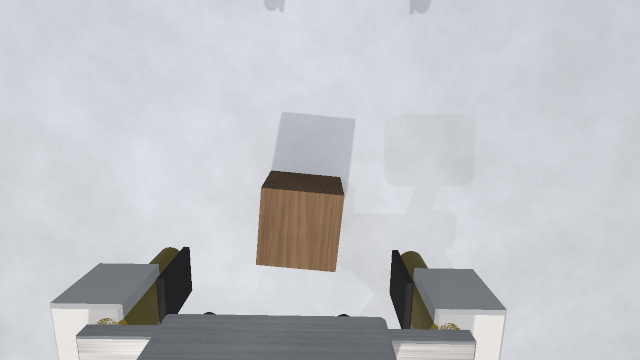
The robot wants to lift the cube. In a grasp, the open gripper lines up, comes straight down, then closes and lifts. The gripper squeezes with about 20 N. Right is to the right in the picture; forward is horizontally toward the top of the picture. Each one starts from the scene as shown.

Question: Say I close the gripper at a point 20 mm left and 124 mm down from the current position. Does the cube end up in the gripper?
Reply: No

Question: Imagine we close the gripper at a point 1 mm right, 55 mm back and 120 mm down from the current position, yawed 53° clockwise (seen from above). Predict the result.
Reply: A finger hits the cube on the way in.

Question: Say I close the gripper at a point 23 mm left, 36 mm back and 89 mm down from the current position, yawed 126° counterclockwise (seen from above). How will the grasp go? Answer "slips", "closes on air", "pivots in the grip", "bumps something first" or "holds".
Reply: closes on air

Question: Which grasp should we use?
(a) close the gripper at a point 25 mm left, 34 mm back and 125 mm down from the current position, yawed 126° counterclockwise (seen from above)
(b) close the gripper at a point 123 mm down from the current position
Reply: (b)

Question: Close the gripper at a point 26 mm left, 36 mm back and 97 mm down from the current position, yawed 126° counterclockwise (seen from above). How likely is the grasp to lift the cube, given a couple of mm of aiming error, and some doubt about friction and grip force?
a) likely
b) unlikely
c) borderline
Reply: b

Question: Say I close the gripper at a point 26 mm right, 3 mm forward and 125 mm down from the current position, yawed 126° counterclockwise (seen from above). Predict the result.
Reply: It slips out as the fingers close.

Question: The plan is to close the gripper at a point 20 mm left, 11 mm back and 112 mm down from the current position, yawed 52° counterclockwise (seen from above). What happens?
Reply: It slips out as the fingers close.
